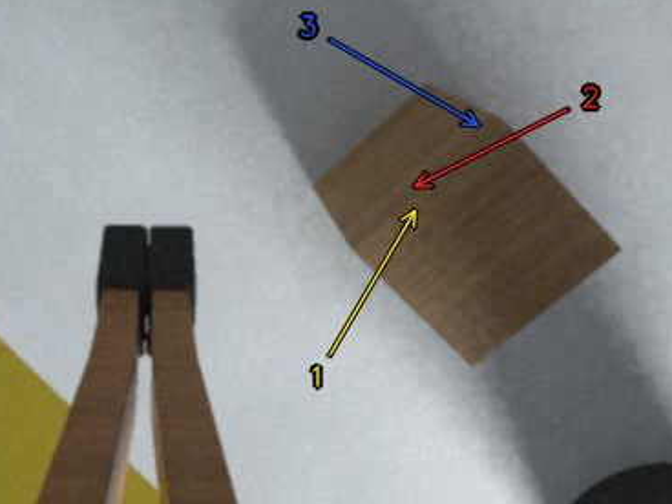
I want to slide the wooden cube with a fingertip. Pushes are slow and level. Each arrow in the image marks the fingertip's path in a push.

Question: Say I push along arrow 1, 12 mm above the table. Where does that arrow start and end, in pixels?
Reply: From (329, 355) to (414, 211)

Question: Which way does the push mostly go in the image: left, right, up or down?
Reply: up

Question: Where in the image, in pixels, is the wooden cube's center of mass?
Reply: (447, 214)

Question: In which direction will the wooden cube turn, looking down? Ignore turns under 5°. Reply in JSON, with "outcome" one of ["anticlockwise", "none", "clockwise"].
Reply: {"outcome": "none"}
